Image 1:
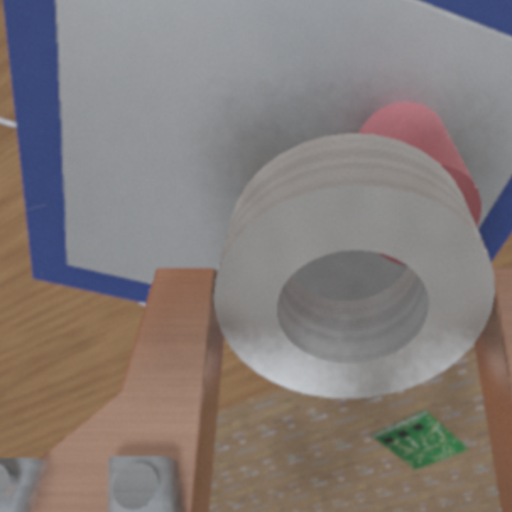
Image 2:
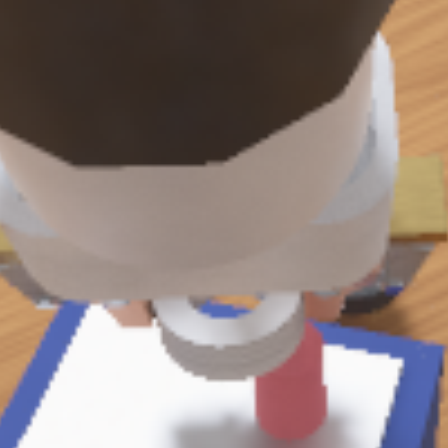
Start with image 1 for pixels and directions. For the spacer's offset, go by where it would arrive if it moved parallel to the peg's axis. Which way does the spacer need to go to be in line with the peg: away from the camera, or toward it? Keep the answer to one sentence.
It needs to go away from the camera.
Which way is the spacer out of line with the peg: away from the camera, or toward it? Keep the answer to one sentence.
It is out of line toward the camera.
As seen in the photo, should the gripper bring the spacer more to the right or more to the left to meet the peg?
It should bring it more to the right.
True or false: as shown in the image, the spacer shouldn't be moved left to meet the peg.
True
